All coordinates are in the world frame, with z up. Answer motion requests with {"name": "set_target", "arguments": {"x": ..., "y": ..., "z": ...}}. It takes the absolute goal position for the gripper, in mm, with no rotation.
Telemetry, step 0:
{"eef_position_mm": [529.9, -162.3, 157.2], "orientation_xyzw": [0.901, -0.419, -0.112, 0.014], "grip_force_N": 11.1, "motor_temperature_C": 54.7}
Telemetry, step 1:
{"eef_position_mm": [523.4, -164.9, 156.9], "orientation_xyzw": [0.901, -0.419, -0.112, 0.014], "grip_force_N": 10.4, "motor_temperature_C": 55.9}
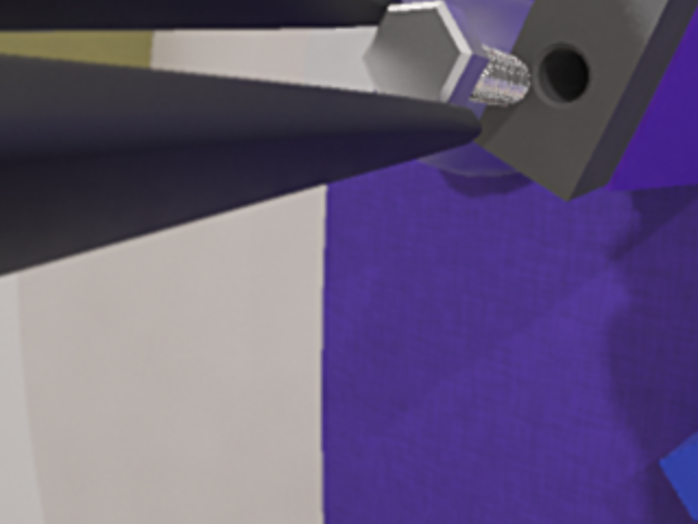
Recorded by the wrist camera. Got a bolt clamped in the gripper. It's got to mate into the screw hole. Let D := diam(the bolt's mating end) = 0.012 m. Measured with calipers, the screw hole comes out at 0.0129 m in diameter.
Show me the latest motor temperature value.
55.9 C

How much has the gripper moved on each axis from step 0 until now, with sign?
[-6.5, -2.6, -0.3]
